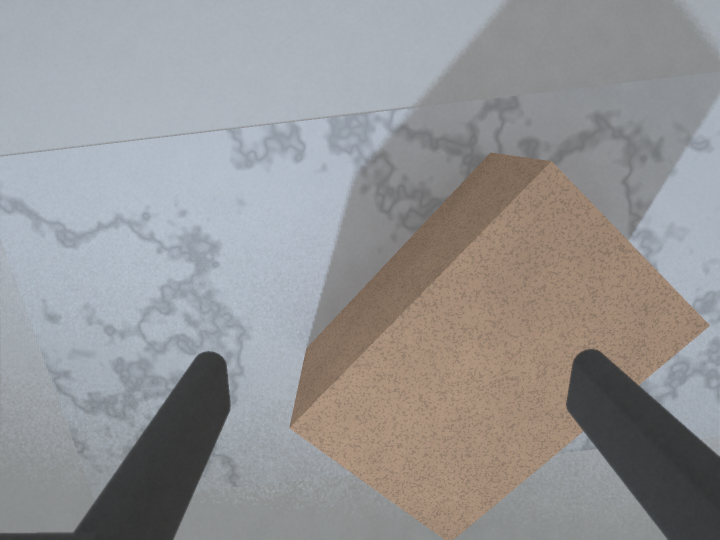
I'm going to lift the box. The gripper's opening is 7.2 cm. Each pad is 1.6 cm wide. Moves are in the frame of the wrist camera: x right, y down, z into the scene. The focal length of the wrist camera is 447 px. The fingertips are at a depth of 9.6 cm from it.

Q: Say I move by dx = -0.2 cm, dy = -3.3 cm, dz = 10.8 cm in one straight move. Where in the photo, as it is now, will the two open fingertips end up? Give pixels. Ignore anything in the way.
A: [295, 249] and [452, 249]

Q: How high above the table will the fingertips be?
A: 2.3 cm

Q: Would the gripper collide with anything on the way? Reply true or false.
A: true

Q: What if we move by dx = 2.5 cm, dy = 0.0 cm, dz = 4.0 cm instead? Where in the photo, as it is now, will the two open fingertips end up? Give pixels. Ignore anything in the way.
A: [352, 348] and [587, 347]

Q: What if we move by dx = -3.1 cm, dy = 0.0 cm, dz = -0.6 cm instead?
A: [68, 389] and [427, 386]

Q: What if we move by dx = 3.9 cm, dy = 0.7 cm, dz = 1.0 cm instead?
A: [410, 400] and [710, 398]
